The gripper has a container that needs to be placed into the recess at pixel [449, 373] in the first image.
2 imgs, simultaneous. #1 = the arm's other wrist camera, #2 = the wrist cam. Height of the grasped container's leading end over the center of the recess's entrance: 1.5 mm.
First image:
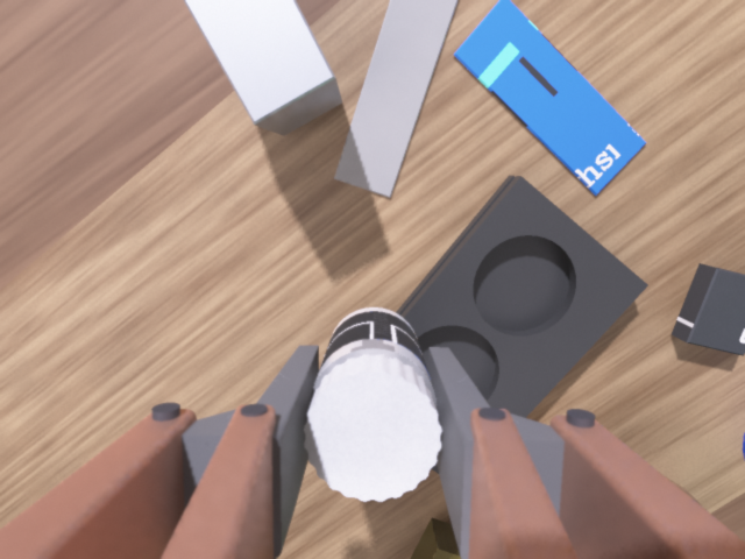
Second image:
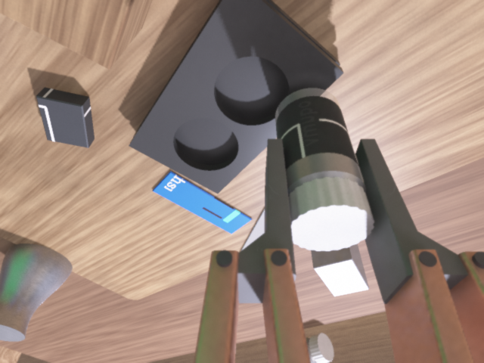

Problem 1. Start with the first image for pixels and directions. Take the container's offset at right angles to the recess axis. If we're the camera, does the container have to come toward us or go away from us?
away from us
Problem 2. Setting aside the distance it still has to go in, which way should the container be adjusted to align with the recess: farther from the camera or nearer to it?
Farther
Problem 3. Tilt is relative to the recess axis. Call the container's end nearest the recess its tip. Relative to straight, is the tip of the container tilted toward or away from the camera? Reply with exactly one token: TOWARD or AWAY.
AWAY
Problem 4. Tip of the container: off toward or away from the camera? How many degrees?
Away, 5.7°
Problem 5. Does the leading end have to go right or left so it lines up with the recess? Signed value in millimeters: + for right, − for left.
23.4
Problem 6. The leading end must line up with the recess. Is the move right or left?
right
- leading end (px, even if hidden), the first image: (373, 350)
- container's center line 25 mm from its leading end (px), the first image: (373, 373)
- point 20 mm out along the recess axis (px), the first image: (460, 399)
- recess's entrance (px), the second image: (251, 93)
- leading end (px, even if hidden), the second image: (306, 113)
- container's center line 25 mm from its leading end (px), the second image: (313, 149)
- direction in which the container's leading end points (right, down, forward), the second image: [0.01, -0.75, 0.66]
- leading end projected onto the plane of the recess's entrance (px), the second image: (306, 111)
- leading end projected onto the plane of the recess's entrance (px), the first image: (373, 348)
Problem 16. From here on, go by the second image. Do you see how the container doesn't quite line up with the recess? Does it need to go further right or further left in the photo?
It needs to go further left.
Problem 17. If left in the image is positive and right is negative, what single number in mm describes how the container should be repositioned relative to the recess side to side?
+25.3 mm
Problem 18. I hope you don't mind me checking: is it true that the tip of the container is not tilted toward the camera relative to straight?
No
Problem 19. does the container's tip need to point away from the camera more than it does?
yes
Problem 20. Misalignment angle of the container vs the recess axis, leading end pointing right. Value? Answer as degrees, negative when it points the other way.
-1.1
